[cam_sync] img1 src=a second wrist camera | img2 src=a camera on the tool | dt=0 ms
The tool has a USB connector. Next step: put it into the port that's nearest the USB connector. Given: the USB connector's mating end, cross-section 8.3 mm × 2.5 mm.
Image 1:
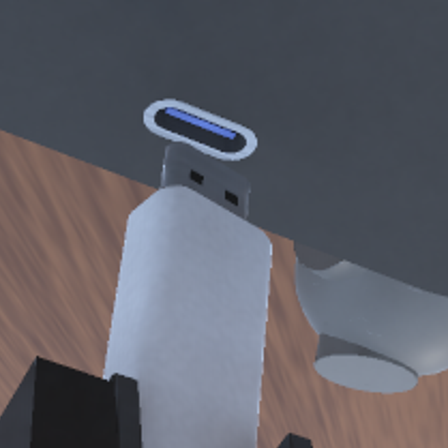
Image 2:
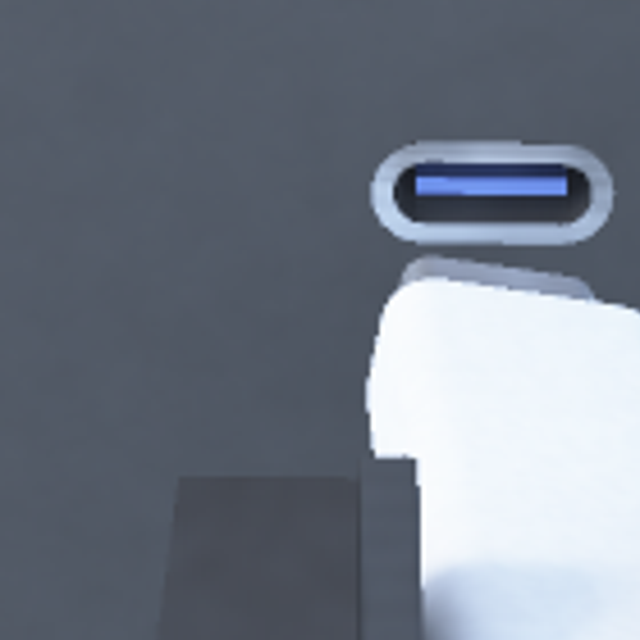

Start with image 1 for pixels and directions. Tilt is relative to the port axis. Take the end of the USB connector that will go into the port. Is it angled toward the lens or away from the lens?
Away from the lens
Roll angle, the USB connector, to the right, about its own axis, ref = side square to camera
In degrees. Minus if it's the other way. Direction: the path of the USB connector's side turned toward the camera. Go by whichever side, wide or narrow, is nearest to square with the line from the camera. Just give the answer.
+33
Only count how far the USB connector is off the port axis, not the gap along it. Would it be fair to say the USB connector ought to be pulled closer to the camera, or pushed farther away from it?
pushed
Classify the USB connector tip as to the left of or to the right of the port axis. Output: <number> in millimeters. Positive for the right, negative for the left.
+0.9
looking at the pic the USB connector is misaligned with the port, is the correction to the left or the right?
to the left
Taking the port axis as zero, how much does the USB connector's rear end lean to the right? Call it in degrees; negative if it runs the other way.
-2
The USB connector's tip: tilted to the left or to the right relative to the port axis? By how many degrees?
Right, 2°
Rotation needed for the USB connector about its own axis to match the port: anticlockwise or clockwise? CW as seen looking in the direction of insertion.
Anticlockwise
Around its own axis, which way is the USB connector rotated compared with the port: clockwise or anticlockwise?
Clockwise
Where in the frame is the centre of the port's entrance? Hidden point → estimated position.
[200, 130]
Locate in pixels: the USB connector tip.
[208, 166]
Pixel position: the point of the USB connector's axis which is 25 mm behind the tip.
[179, 410]
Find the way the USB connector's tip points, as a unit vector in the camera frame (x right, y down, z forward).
[0.14, -0.76, 0.64]
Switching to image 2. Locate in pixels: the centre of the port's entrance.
[492, 193]
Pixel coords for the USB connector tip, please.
[496, 290]
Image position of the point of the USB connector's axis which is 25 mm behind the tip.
[558, 586]
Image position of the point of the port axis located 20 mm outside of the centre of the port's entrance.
[515, 394]
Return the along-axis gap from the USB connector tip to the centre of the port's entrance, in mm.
5.7 mm
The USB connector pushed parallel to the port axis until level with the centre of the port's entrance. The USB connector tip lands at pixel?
[491, 236]
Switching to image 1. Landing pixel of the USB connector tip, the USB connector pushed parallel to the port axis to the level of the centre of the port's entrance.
[211, 116]
